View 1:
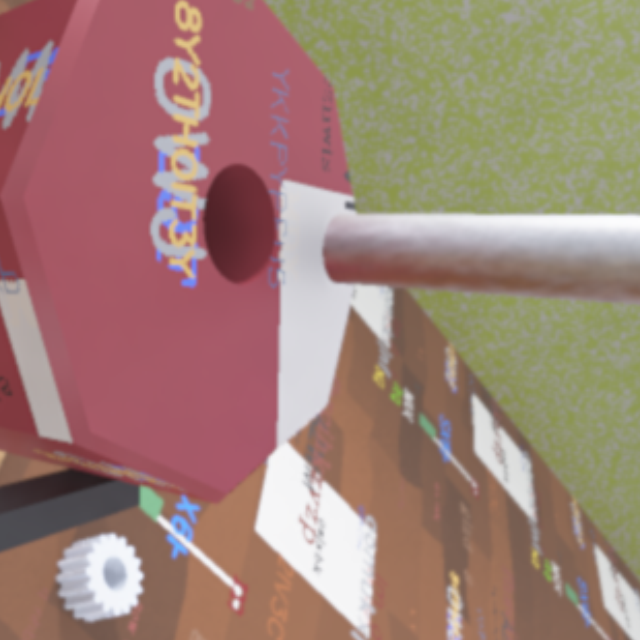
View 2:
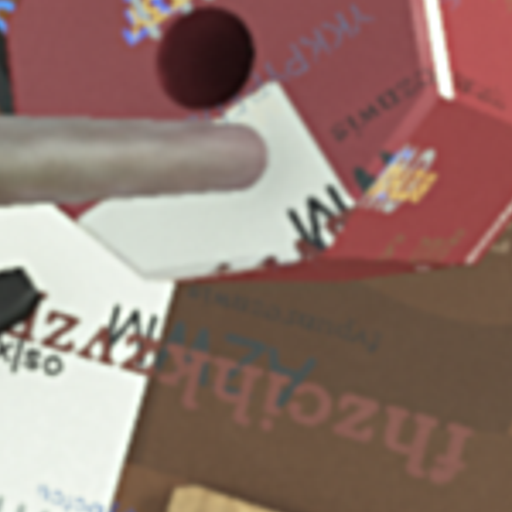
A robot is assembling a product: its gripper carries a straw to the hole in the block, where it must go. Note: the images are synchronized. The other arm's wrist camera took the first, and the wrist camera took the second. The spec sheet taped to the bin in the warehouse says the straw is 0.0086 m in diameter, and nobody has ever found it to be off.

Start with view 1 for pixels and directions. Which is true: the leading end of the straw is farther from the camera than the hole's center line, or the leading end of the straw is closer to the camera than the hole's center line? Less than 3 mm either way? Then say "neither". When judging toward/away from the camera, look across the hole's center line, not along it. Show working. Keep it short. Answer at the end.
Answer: View 1: leading end at x=339, y=248, hole at x=241, y=224
View 2: leading end at x=235, y=157, hole at x=204, y=58
Let g be the gap along the axis, d the offset away from view 1's camera, and s the offset downward in view 1
s ≈ 3.5 mm
In view 1 it looks 11.7 mm out along the axis: 0.8 g + 0.6 d - 0.01 s = 11.7
In view 2 it looks -7.8 mm out along the axis: 0.42 g - 0.78 d + 0.45 s = -7.8
Solving: g = 4.0 mm, d = 14.2 mm
Final answer: Farther
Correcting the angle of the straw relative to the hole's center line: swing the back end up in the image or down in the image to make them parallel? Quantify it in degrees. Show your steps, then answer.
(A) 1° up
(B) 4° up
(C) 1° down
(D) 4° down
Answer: Leading end at x=339, y=248
20 mm back along its center line: x=512, y=255
If it were straight, that would be at x=509, y=241
The difference has a component of 13.9 px down in the image
At about 9.47 px/mm, that's 13.9 / 9.47 = 1.5 mm
Its back end leans asin(1.5 / 20) = 4° that way, so its leading end points up in the image
Final answer: B
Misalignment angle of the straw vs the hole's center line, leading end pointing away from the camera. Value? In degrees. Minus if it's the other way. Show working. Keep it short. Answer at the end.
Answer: If it were straight, the straw would be seen about 60° from end-on
It's seen about 63° from end-on
Its back end leans 63 - 60 = 3° farther from the camera, so its leading end points closer to the camera
Final answer: -3
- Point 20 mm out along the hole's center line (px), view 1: x=409, y=212
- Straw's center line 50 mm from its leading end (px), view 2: x=13, y=161
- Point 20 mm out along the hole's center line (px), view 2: x=134, y=35
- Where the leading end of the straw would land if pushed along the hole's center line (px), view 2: x=247, y=159
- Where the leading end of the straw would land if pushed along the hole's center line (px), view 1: x=310, y=250
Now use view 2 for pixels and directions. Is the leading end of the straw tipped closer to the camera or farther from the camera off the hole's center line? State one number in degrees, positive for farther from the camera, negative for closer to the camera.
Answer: 0
